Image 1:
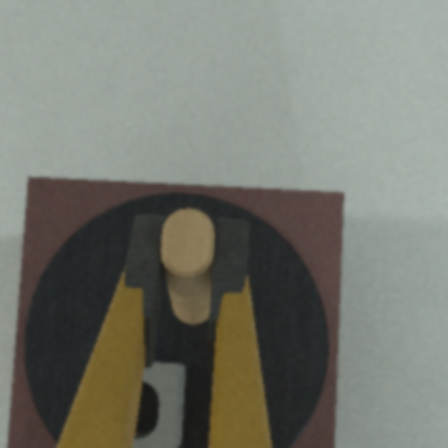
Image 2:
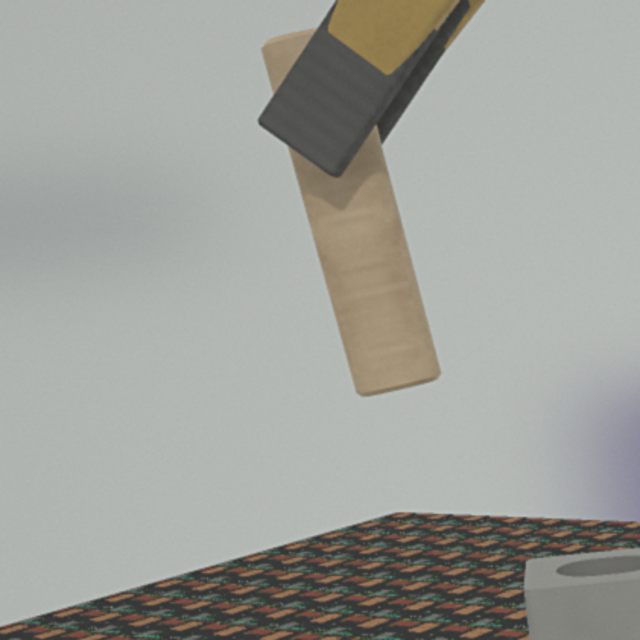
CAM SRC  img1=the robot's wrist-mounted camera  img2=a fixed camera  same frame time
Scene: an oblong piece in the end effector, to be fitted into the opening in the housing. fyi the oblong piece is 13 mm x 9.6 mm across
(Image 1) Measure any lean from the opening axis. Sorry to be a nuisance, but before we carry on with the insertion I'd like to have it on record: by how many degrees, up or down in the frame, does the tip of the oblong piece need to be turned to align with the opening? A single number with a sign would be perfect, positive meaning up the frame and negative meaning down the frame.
+7.9°
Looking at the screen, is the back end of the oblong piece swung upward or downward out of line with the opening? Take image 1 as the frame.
upward
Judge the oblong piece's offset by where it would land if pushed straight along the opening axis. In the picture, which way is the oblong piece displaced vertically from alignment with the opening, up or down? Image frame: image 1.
Up
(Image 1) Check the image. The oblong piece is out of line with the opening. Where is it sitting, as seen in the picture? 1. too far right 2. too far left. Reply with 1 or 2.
1
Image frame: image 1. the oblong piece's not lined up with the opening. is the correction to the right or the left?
to the left
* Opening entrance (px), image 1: (136, 409)
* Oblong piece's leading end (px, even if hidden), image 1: (193, 296)
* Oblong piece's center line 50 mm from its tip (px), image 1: (187, 243)
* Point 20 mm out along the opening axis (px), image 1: (129, 413)
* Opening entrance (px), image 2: (606, 565)
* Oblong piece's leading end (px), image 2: (400, 388)
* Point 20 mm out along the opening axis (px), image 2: (593, 429)
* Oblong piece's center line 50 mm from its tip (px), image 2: (307, 43)
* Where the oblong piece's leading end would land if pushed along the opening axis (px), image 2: (422, 564)
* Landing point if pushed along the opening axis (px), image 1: (197, 303)
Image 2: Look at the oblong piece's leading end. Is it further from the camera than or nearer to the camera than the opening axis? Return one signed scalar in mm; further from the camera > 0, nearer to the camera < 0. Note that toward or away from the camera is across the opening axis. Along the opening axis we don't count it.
15
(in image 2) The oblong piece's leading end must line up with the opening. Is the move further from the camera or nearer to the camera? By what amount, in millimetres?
Nearer, 15 mm
